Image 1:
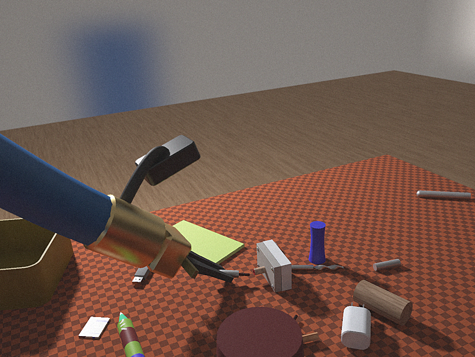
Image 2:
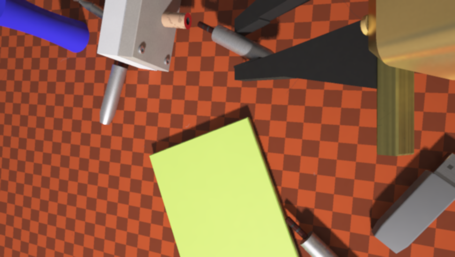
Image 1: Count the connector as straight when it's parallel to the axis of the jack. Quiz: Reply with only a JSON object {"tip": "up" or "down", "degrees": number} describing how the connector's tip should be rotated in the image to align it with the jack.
{"tip": "up", "degrees": 15.7}
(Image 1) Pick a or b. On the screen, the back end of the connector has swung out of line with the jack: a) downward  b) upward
b
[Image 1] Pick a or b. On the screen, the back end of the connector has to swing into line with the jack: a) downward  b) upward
a
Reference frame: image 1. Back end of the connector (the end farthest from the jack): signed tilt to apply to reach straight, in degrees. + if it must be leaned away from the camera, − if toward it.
-13.7°
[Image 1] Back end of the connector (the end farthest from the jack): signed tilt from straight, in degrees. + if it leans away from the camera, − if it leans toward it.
13.7°
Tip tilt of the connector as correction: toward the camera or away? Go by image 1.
As correction, the tip should be tilted 13.7° away from the camera.
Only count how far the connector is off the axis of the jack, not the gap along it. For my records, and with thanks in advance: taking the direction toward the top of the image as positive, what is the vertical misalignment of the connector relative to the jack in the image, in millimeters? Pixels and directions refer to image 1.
-2.1 mm
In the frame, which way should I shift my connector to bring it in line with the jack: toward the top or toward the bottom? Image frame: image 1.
top
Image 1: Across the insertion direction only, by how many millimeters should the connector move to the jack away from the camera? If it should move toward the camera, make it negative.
-1.6 mm
